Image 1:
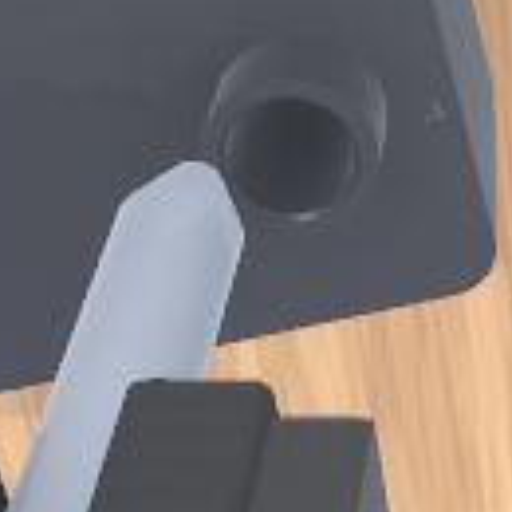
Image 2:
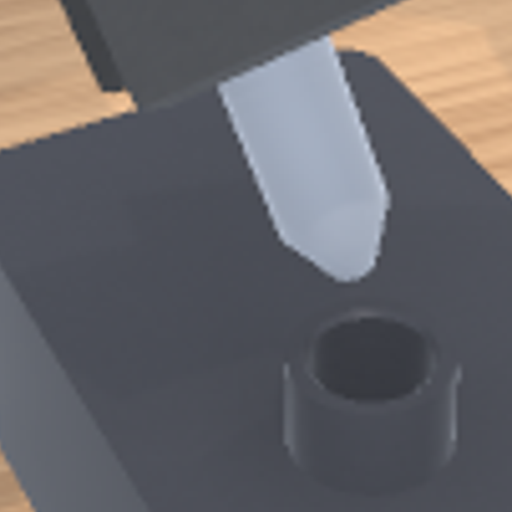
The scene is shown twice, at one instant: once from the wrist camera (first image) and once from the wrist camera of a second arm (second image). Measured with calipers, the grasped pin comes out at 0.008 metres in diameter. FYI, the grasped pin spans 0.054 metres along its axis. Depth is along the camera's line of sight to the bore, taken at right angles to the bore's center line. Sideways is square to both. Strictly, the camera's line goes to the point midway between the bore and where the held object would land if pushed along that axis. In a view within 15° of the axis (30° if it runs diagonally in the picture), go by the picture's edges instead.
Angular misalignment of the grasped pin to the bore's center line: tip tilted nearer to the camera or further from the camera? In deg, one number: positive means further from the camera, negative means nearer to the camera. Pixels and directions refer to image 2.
-0.8

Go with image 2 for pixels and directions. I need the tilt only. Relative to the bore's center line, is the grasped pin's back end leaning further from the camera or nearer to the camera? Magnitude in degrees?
further, 0.8 deg

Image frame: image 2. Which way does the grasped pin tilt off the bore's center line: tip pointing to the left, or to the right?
right

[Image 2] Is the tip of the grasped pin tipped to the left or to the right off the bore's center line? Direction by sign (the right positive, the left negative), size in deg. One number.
17.0

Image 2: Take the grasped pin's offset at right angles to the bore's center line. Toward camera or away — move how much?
6 mm toward the camera.

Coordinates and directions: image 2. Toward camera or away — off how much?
6 mm away from the camera.
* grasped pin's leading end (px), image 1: [197, 179]
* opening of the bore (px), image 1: [289, 159]
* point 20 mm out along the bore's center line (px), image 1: [254, 307]
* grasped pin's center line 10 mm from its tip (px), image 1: [161, 288]
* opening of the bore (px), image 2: [371, 354]
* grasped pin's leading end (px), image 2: [353, 265]
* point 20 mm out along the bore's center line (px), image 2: [372, 116]
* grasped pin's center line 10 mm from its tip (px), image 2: [309, 153]
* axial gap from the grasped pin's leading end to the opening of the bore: 3 mm
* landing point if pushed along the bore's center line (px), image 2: [353, 302]
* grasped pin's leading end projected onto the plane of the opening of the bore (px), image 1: [204, 157]

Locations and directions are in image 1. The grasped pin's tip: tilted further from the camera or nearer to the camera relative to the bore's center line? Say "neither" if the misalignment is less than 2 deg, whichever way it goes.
nearer

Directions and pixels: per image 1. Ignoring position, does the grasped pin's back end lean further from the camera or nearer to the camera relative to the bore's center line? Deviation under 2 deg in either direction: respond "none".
further
